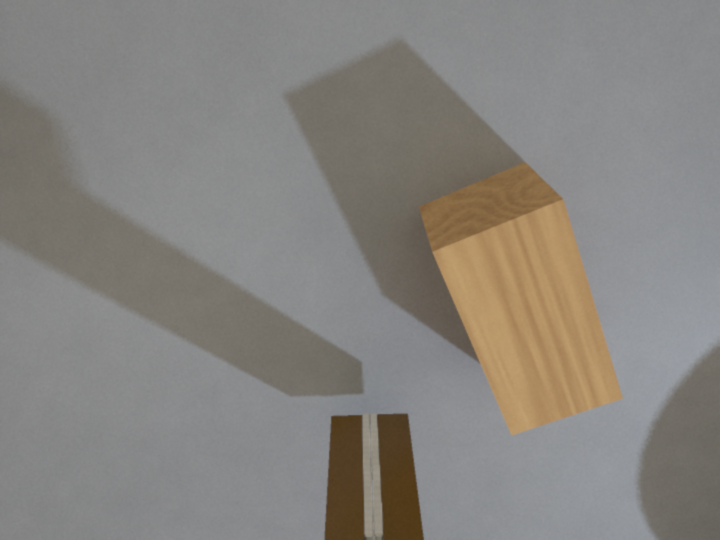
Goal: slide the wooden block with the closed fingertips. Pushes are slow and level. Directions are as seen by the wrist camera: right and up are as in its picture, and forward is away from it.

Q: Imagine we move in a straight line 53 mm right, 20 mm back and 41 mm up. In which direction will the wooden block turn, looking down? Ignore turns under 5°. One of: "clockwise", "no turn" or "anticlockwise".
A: anticlockwise
